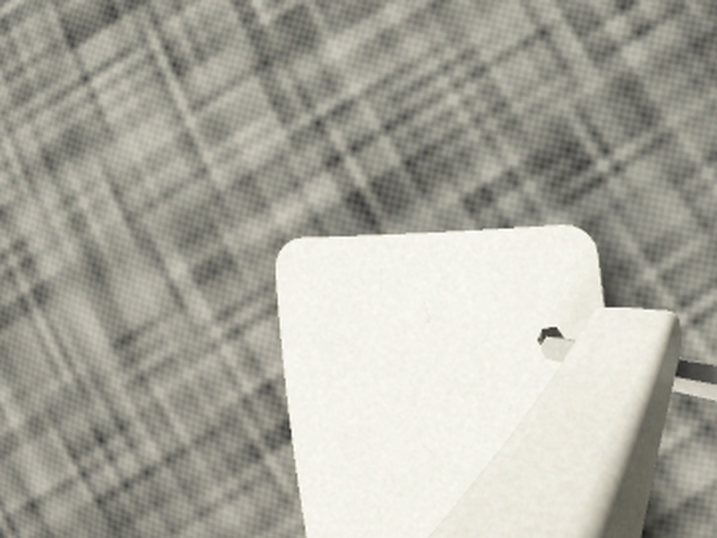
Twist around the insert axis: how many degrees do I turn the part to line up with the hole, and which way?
9°, counterclockwise

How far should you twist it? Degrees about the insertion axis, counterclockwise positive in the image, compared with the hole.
+9

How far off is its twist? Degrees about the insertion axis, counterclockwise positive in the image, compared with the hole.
-9

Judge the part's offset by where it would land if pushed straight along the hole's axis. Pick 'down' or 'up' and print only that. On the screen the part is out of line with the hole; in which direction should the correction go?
up

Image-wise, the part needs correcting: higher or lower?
Higher

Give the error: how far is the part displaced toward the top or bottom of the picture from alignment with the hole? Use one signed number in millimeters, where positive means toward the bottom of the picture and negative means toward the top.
+0.8 mm

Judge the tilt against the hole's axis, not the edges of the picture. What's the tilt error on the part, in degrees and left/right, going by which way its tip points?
19° left

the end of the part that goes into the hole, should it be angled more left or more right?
right
